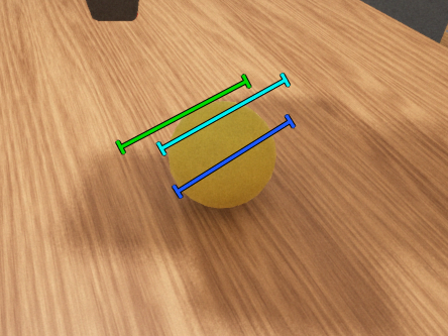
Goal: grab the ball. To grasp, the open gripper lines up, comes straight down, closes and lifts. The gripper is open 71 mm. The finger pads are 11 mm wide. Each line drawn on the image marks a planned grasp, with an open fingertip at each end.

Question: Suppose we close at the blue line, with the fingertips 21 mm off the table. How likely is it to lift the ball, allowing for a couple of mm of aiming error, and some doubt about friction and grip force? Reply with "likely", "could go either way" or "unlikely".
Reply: likely
